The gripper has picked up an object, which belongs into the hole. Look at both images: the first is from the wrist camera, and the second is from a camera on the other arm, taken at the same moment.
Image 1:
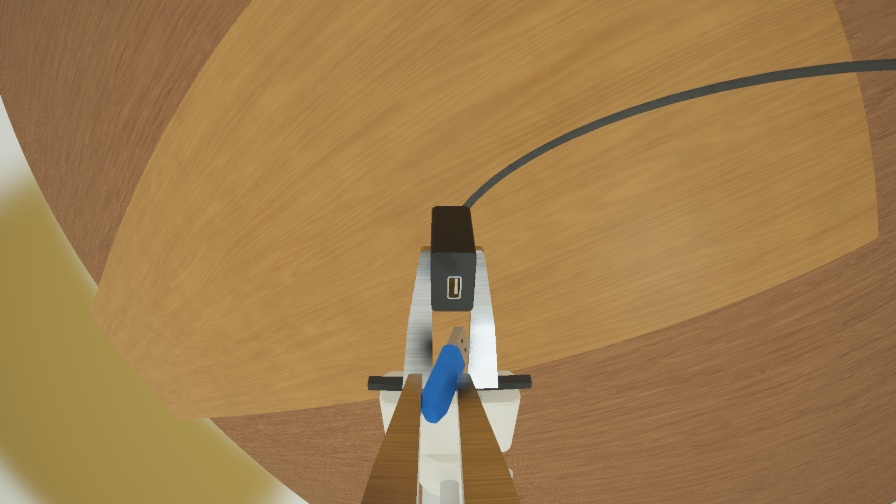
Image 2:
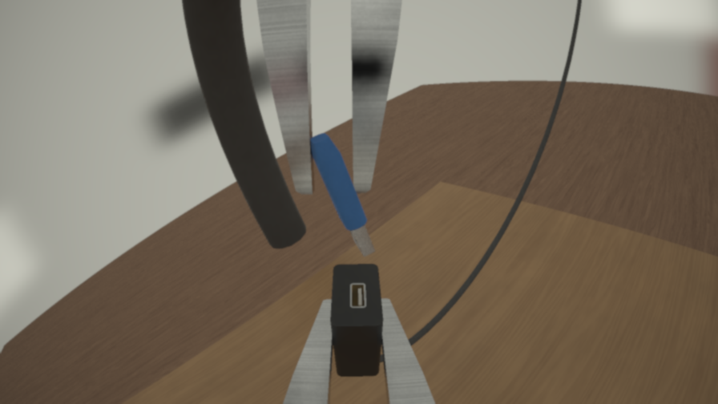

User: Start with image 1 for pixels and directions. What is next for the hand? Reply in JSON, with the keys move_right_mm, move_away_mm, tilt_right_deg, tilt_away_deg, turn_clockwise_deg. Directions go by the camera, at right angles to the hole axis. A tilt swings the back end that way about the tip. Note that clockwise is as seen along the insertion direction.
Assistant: {"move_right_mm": -2.4, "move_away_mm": -2.9, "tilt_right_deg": 19, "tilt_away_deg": 4, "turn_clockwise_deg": 18}

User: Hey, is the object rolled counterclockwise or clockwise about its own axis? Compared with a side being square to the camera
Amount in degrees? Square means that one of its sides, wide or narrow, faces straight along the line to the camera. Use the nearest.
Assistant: Counterclockwise, 30.9°

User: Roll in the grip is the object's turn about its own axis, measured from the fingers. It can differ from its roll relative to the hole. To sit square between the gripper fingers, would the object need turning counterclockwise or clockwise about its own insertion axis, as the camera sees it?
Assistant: Clockwise

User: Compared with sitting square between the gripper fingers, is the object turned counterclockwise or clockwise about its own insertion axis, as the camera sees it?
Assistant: Counterclockwise

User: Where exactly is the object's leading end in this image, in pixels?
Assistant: (462, 336)

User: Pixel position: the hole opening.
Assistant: (454, 287)

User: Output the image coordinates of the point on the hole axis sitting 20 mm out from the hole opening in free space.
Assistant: (455, 317)

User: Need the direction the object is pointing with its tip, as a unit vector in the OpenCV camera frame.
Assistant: [0.30, -0.52, 0.80]

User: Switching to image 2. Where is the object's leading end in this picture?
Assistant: (364, 246)

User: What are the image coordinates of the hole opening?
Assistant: (357, 295)

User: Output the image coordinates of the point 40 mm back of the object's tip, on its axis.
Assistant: (322, 146)

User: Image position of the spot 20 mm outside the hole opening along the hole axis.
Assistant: (357, 260)

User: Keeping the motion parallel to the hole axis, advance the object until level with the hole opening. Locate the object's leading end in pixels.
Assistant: (364, 299)

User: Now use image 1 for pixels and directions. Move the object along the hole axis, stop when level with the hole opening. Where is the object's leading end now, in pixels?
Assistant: (459, 292)
